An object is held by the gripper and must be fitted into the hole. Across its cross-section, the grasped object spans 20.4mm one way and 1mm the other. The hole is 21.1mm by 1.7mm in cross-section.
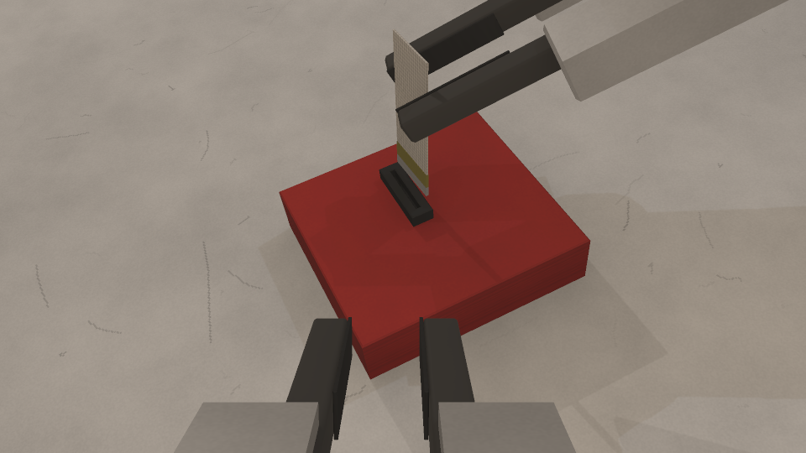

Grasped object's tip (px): (412, 177)
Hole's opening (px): (405, 188)
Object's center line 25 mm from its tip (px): (411, 123)
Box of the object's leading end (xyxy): [397, 160, 428, 196]
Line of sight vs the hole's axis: 43.1 degrees
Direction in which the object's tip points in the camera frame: [0.02, 0.67, 0.75]
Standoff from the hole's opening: 2.7 mm
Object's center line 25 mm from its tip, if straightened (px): (406, 125)
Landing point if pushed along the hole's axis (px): (413, 183)
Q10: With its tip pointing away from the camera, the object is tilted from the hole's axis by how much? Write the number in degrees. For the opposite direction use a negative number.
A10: -1.4
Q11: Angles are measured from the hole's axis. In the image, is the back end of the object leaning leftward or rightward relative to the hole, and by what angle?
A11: Rightward, 4.2°
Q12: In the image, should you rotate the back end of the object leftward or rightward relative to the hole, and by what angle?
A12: Leftward, 4.2°
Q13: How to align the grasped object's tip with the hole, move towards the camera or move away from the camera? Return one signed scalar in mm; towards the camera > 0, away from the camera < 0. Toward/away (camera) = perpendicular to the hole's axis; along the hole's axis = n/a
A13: 1.9
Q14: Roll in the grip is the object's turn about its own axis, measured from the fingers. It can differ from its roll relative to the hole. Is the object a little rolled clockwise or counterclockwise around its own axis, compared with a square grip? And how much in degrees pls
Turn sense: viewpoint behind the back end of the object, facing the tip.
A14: 20.6 degrees counterclockwise
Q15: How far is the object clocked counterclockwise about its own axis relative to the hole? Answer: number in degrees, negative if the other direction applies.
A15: 3.6
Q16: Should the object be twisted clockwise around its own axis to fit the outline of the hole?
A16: Yes
